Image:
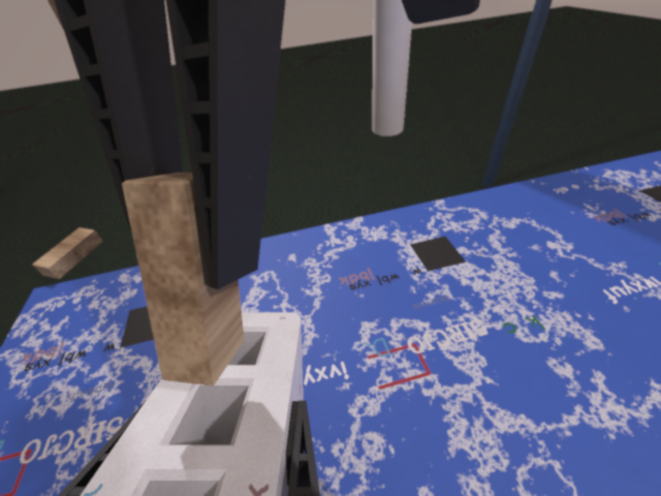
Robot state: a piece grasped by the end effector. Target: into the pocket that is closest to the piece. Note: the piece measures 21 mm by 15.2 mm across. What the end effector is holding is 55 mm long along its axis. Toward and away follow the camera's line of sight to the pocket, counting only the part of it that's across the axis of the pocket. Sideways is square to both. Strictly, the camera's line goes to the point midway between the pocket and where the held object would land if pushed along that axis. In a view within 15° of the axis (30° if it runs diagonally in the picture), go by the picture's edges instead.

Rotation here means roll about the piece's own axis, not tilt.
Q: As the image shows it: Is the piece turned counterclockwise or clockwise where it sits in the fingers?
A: counterclockwise
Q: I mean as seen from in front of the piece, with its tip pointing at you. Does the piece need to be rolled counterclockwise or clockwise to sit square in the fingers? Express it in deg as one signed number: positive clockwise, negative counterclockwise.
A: -20
